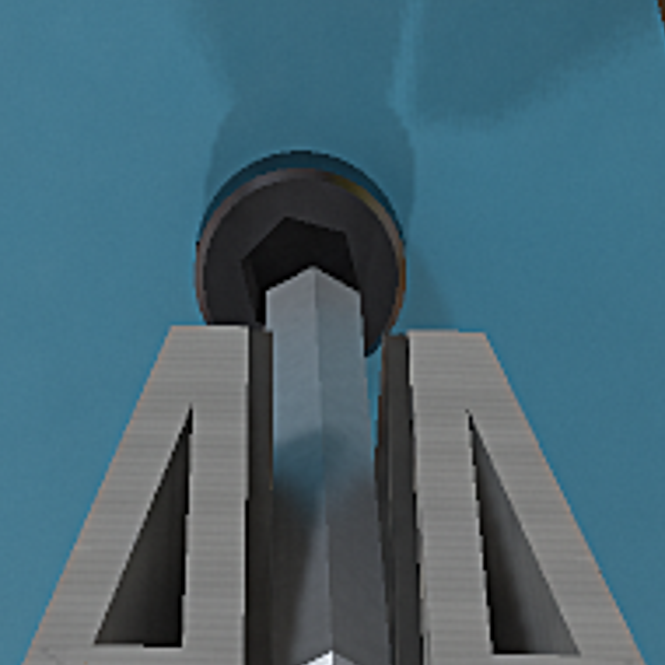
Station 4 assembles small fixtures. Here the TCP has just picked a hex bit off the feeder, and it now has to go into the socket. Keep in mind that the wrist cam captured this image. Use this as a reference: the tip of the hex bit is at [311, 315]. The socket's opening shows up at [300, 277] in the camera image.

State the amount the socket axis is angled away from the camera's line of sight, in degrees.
14

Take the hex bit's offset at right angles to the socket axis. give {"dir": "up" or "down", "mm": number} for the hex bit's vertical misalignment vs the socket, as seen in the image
{"dir": "down", "mm": 1.3}

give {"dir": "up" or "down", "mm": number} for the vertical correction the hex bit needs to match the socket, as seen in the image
{"dir": "up", "mm": 1.3}

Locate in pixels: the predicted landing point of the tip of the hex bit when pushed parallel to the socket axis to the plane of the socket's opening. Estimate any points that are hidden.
[311, 306]

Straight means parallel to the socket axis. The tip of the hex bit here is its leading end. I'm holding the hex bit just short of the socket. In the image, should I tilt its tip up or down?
Down

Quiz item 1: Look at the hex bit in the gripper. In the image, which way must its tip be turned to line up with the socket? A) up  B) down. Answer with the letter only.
B

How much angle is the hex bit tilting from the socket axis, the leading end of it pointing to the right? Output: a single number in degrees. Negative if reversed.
-1

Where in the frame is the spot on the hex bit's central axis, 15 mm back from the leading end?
[319, 479]

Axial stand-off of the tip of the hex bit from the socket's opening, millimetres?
Hard to tell from nearly end-on: probably 0 to 6 mm. A side view would settle it.

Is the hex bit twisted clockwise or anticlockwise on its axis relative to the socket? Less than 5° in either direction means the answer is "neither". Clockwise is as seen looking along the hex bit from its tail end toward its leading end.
Clockwise

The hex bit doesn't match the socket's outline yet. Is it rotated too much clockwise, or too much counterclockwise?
It's rotated too much clockwise.
